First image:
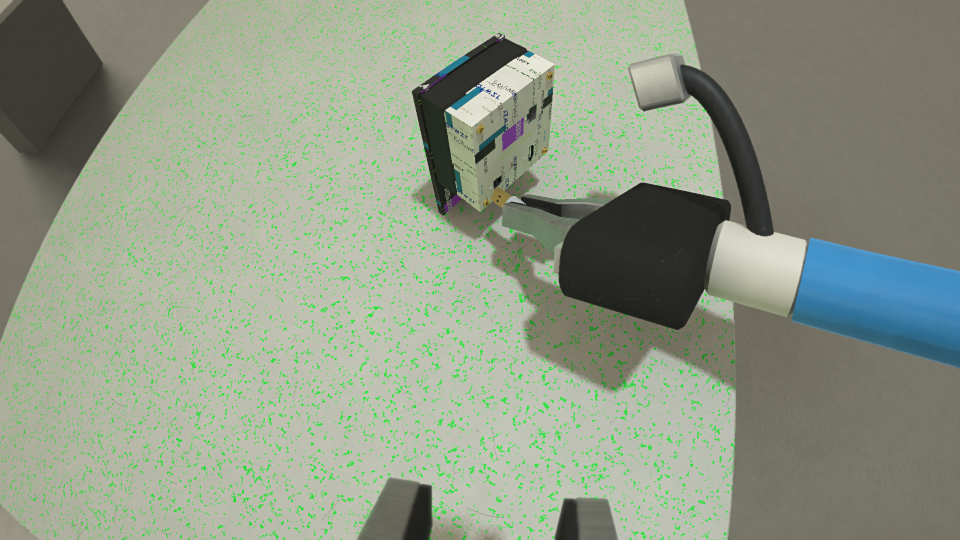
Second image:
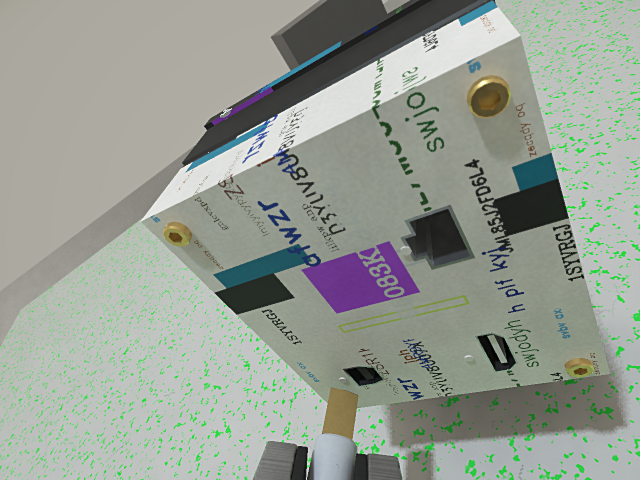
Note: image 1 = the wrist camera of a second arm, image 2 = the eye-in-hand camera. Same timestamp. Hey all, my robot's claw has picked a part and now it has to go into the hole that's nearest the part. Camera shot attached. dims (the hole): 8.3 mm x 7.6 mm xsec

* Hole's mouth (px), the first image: (497, 181)
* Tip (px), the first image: (495, 192)
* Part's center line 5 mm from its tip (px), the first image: (501, 197)
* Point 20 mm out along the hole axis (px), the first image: (521, 198)
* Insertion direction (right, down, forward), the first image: [-0.73, -0.58, 0.36]
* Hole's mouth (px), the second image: (365, 375)
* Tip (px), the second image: (344, 397)
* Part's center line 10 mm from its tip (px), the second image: (337, 435)
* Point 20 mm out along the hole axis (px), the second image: (359, 456)
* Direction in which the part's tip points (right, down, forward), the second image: [0.20, -0.65, 0.73]
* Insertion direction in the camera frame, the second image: [0.15, -0.66, 0.74]
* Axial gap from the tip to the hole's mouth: 4.4 mm
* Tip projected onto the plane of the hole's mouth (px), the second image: (345, 381)
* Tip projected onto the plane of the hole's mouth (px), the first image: (490, 189)
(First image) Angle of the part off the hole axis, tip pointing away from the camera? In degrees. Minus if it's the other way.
2
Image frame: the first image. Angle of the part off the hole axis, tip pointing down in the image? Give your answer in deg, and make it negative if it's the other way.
-2
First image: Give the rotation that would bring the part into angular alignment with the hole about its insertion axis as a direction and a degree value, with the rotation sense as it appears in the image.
anticlockwise 32 deg
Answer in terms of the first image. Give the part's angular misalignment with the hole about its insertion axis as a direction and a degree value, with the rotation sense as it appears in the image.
clockwise 32 deg
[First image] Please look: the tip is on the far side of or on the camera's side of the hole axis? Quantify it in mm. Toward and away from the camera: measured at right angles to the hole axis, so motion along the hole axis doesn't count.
1.9 mm to the camera's side
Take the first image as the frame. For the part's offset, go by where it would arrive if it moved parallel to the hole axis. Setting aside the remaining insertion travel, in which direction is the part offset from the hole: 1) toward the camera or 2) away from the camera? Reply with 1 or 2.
1
